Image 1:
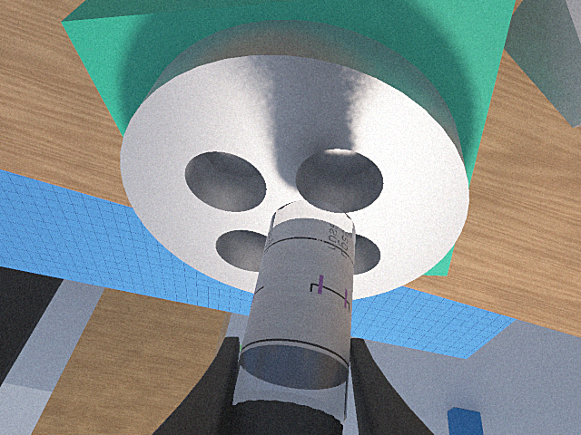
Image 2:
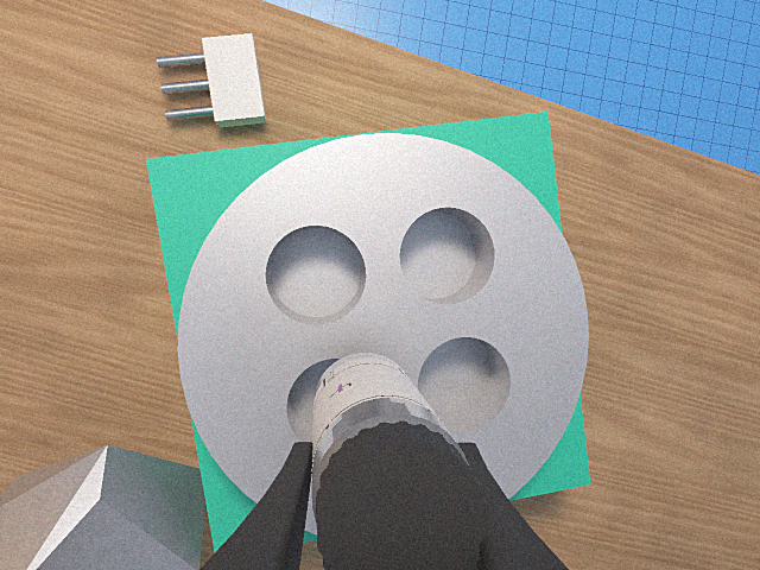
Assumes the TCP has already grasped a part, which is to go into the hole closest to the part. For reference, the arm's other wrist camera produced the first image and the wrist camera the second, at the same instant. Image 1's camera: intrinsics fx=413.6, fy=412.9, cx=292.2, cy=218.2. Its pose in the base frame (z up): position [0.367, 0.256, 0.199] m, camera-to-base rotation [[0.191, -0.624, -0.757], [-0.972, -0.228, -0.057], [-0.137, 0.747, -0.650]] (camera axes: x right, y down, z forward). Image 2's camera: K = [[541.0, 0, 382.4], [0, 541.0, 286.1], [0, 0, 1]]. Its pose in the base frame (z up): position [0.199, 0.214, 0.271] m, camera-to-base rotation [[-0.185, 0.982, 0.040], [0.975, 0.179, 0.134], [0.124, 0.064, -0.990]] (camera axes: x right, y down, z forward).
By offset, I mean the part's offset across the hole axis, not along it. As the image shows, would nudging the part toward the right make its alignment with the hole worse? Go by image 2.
Yes

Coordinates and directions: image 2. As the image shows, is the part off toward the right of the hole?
Yes

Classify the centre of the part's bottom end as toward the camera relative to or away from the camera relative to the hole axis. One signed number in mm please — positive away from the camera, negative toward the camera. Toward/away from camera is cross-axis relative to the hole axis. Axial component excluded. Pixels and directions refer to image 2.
-5.0

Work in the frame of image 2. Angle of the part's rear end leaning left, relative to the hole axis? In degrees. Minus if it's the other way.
0

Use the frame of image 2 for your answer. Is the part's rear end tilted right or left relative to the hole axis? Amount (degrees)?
0 degrees
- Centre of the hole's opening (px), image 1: (338, 183)
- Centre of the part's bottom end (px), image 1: (313, 225)
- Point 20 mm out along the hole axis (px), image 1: (335, 220)
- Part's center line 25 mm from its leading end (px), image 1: (305, 279)
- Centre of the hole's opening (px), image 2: (336, 406)
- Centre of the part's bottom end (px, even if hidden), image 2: (363, 400)
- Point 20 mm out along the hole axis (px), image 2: (338, 424)
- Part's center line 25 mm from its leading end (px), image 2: (371, 424)
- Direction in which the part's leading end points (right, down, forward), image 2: [-0.12, -0.06, 0.99]
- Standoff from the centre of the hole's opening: 18.0 mm
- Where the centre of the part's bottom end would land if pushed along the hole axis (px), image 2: (359, 387)
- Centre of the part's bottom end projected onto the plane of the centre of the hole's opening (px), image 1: (317, 193)
